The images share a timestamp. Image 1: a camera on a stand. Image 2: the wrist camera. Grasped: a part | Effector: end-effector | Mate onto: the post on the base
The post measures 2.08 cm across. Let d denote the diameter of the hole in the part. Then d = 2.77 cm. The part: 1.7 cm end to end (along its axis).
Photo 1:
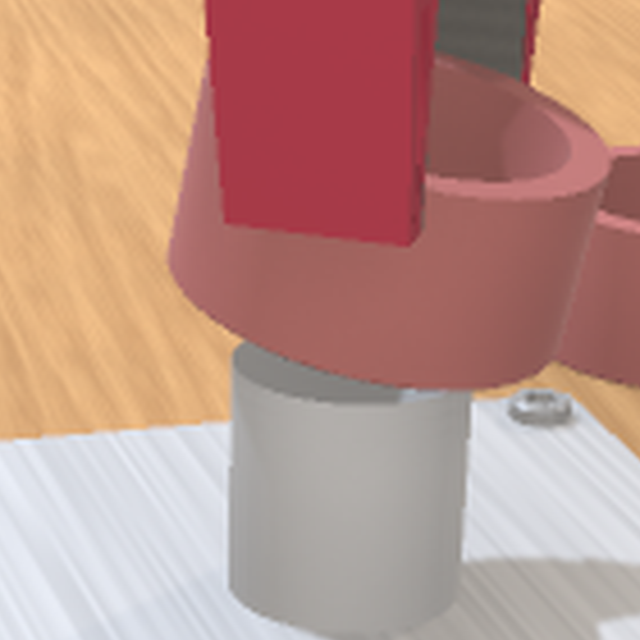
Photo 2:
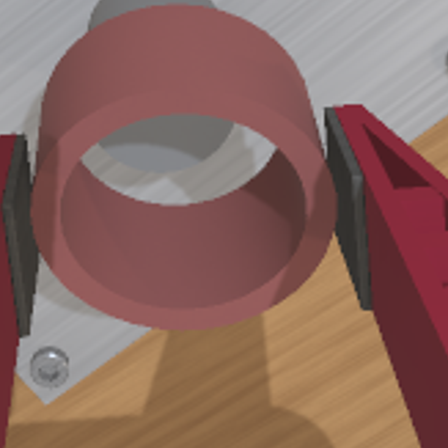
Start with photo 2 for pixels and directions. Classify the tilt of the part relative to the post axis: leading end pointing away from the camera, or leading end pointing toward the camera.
toward
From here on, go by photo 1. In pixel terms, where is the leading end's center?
(364, 299)
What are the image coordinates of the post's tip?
(353, 361)
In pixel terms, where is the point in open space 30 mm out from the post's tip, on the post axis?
(368, 2)
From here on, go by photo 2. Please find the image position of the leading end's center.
(175, 118)
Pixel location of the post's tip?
(160, 100)
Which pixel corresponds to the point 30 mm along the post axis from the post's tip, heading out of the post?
(170, 234)
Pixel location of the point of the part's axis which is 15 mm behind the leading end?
(182, 204)
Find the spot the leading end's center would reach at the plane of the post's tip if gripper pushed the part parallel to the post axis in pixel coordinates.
(173, 101)
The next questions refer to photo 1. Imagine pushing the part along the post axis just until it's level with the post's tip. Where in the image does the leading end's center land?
(361, 354)
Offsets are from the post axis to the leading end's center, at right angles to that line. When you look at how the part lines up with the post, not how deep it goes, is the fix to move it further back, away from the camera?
No
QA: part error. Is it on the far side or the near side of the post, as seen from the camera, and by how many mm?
Far side, 2 mm
